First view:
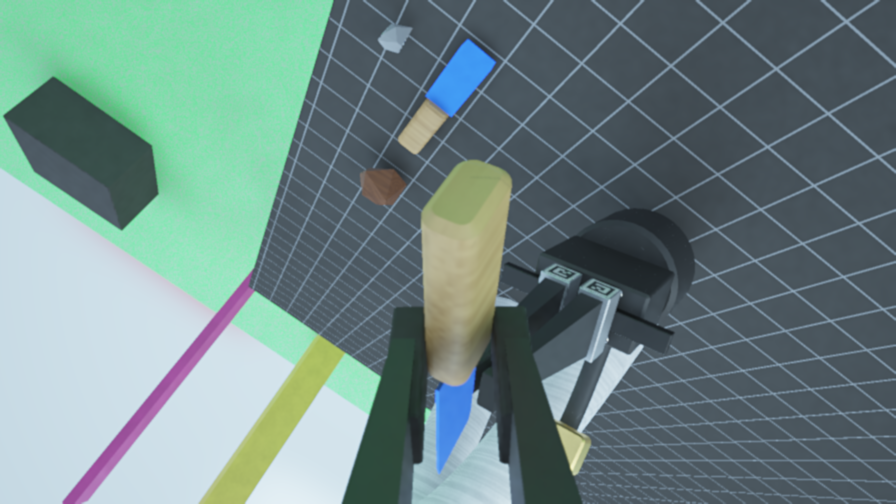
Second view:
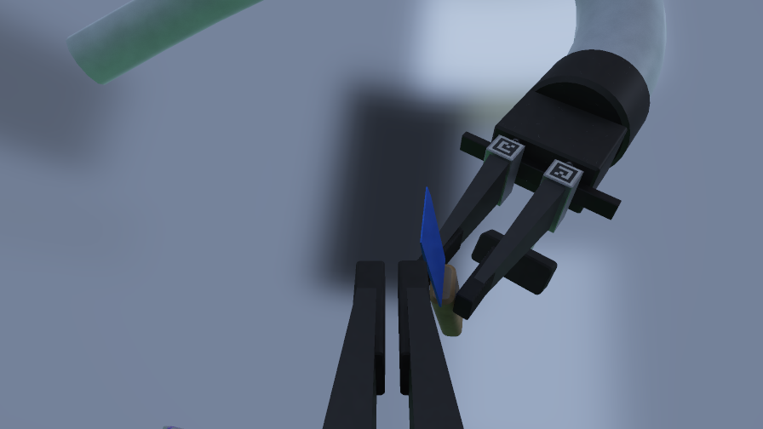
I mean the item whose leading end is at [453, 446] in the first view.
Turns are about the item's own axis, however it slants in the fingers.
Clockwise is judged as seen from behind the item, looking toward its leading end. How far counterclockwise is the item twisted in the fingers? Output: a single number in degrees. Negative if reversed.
-28
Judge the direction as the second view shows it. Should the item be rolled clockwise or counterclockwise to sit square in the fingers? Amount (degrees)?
Clockwise, 28°
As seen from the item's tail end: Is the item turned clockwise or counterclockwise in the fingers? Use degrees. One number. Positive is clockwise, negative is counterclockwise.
28
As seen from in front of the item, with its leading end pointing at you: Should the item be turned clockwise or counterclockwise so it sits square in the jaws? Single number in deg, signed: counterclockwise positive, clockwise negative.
-28
